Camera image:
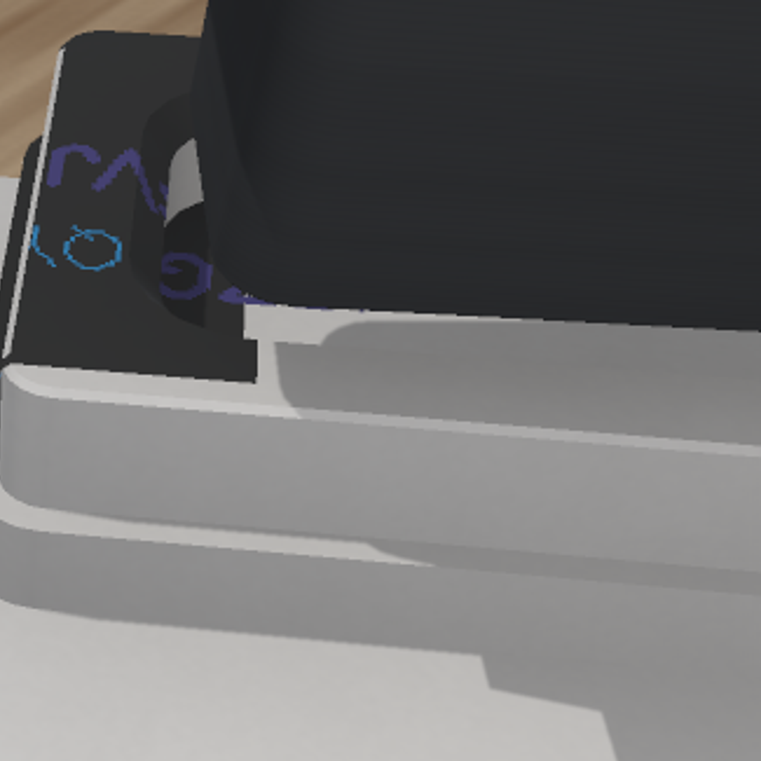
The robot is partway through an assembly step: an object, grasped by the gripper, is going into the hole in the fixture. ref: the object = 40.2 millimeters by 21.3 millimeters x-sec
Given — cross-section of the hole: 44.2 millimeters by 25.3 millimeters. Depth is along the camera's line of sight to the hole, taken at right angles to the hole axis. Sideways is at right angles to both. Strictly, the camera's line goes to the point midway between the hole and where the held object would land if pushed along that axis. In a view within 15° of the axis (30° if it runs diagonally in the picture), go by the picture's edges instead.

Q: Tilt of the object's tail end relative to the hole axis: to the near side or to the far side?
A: near side
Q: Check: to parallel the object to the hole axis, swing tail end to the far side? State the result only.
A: yes
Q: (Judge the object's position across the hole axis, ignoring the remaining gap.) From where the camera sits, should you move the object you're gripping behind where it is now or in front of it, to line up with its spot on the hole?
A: Behind
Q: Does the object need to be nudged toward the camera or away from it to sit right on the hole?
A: Away from it
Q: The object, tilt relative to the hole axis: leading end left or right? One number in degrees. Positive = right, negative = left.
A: -4.9
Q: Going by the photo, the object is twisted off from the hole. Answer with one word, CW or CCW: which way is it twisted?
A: CCW
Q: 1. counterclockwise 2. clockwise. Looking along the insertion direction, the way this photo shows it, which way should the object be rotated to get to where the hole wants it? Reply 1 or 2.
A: 2
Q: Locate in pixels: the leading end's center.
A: (565, 200)
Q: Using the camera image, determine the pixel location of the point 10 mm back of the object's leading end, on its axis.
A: (638, 23)
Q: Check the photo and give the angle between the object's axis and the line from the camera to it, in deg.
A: 58.8
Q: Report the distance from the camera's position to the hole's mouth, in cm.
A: 11.6 cm
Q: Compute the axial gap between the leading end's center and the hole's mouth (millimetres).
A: 6.2
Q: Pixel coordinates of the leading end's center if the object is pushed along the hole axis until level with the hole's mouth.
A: (534, 301)
